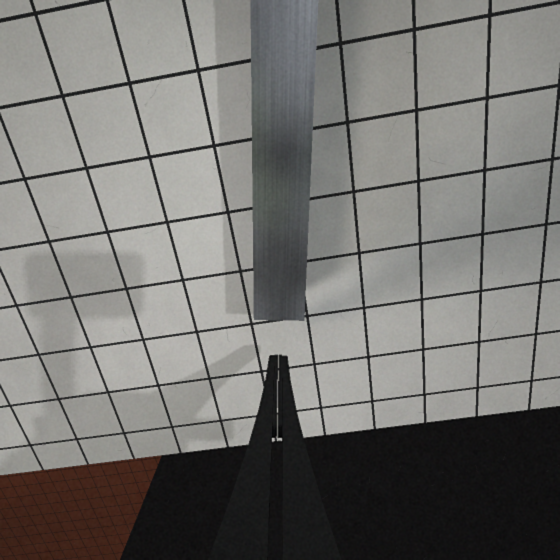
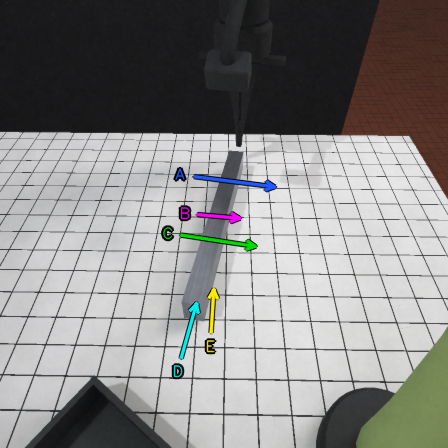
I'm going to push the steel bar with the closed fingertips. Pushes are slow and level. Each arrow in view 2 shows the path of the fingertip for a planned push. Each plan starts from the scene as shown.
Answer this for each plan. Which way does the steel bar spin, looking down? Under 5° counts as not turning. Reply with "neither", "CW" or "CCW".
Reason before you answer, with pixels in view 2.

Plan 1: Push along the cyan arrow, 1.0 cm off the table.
Center of mass: (218, 221)
Path: (181, 357) to (196, 303)
The line of the push goes through the center of mass.
That leaves almost no lever to turn it.
Answer: neither

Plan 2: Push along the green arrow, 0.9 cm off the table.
Center of mass: (218, 221)
Path: (181, 235) to (255, 246)
Looking along the push, its line passes 2.3 cm right of the center of mass.
Pushing on the right turns it counterclockwise.
Answer: CCW
